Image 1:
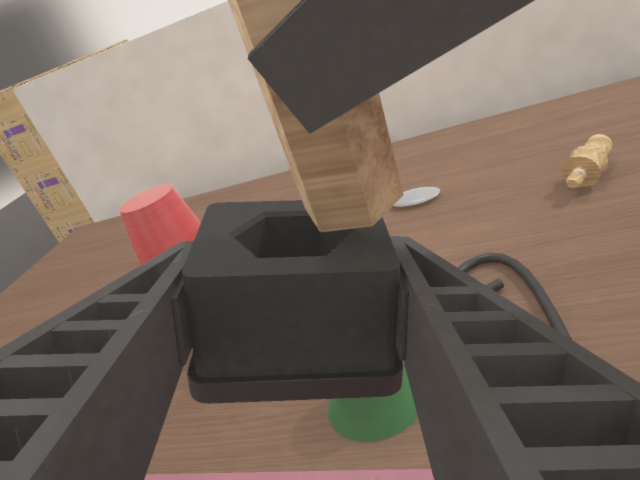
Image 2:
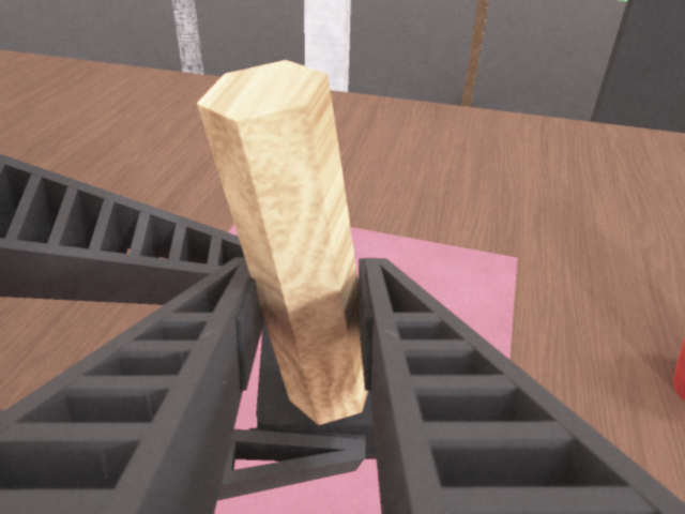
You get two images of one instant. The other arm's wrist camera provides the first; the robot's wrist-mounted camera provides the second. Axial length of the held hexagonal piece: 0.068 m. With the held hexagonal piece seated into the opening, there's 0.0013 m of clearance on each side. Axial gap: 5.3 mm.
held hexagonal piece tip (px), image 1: (352, 202)
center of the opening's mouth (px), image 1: (292, 231)
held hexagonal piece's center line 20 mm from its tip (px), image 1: (321, 98)
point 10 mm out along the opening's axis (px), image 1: (290, 179)
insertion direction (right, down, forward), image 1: [0.01, 0.90, 0.43]
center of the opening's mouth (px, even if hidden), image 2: (329, 350)
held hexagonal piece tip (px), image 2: (331, 388)
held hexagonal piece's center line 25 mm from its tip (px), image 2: (312, 307)
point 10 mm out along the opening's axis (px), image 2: (330, 331)
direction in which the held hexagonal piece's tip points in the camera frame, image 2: [0.12, 0.75, 0.65]
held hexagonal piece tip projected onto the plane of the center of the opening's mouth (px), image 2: (330, 396)
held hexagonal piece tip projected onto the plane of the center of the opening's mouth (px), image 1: (352, 229)
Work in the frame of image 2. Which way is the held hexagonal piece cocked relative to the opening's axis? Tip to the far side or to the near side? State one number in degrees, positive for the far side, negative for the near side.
-16
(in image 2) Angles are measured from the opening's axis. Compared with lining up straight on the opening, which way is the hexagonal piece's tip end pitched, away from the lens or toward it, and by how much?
Toward the lens, 16°
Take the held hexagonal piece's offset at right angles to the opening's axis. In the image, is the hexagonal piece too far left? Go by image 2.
No
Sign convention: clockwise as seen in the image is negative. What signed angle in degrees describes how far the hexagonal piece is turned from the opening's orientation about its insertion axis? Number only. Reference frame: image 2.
-15
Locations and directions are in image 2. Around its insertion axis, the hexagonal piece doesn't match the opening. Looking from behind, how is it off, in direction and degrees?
Clockwise by 15°
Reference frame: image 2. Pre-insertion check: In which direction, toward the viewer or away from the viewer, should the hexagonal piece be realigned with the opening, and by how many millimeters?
Away from the viewer, 10.9 mm
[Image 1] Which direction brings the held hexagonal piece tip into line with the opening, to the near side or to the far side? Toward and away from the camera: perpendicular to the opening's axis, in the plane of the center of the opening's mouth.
near side
